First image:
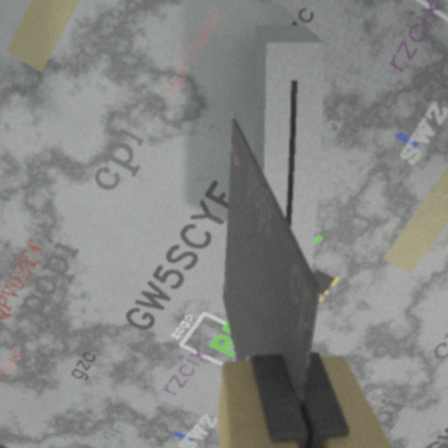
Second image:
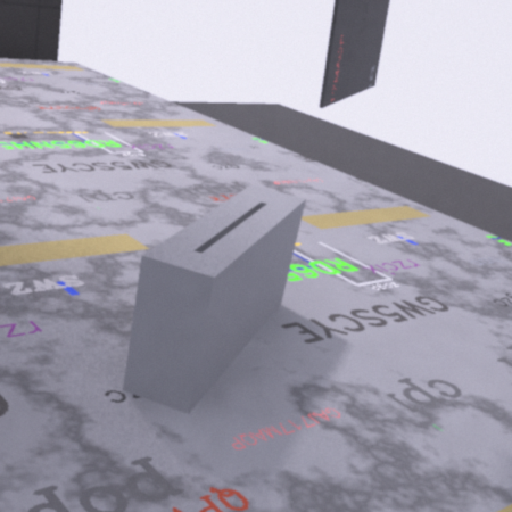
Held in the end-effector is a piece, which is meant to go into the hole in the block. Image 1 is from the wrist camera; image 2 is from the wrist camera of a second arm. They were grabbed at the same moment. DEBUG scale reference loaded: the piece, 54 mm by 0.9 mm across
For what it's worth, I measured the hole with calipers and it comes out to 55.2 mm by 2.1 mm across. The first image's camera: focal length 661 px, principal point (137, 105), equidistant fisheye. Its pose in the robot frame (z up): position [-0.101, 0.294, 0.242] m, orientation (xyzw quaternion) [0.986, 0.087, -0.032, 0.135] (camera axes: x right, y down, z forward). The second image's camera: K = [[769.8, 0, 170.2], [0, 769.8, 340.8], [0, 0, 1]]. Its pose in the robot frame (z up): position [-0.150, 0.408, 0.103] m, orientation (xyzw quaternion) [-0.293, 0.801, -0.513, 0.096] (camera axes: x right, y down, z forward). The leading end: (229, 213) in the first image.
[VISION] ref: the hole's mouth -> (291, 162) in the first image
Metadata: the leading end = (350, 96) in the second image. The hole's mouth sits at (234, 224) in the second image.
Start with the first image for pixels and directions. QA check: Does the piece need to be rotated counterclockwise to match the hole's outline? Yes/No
Yes

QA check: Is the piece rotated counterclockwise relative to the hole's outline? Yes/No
No

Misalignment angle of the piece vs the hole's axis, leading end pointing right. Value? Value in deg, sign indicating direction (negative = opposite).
-5
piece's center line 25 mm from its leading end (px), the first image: (242, 256)
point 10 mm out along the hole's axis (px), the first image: (295, 173)
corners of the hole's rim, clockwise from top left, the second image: (194, 250), (260, 202), (267, 203), (201, 252)
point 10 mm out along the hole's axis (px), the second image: (241, 189)
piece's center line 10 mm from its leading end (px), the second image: (357, 52)
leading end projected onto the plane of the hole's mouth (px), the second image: (312, 246)
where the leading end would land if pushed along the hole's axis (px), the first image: (224, 163)
